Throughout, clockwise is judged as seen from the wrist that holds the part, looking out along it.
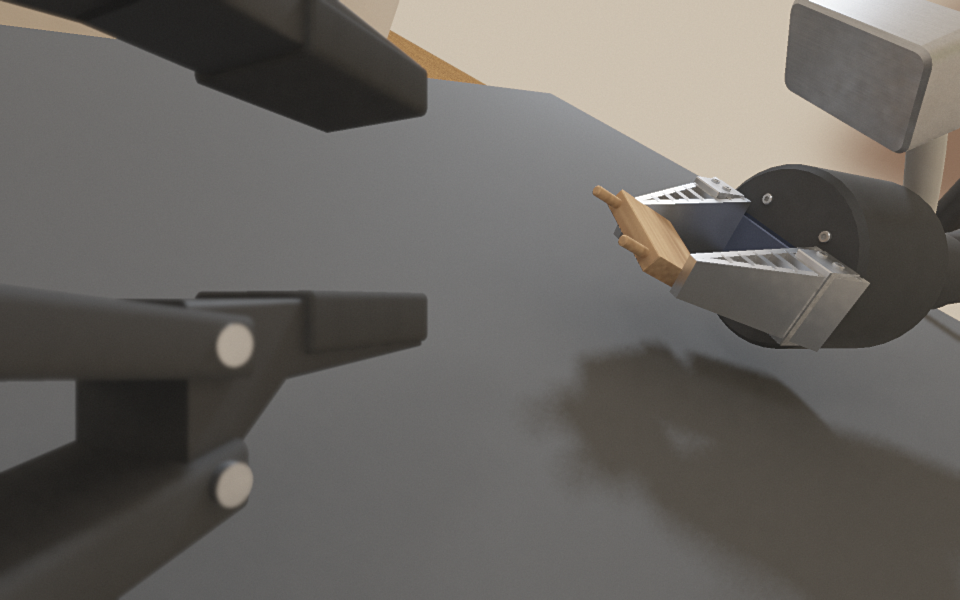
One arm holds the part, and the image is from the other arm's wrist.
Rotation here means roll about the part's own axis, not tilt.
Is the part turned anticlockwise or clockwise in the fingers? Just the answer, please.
Anticlockwise

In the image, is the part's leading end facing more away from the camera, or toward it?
Toward
